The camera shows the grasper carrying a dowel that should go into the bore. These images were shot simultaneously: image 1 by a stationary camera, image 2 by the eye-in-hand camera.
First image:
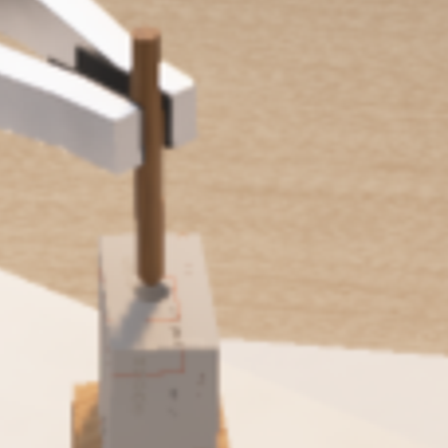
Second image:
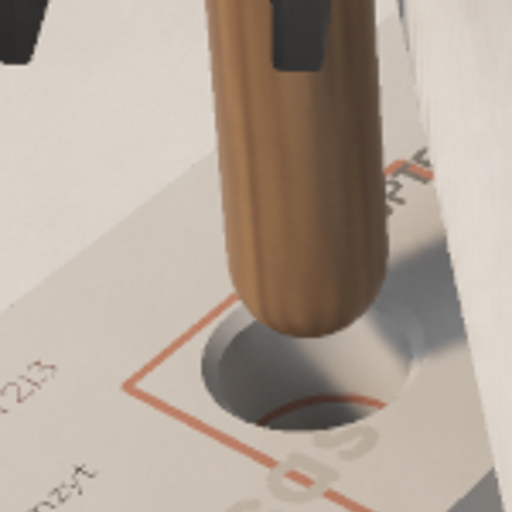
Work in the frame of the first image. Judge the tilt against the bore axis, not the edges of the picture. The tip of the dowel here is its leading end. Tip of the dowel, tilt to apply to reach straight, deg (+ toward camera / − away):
2°
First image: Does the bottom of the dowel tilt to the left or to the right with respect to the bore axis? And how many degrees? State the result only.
right, 2 degrees
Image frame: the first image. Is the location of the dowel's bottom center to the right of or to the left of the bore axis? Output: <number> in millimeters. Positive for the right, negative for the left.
-0.2
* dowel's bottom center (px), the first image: [151, 284]
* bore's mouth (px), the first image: [151, 291]
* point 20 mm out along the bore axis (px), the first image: [152, 217]
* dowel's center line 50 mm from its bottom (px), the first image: [146, 97]
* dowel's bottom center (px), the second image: [312, 317]
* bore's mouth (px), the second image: [313, 353]
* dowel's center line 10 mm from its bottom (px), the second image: [299, 135]
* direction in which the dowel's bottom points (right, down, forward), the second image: [0.05, 0.92, 0.40]
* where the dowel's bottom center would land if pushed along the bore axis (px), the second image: [317, 353]
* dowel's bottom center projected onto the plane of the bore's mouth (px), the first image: [151, 291]
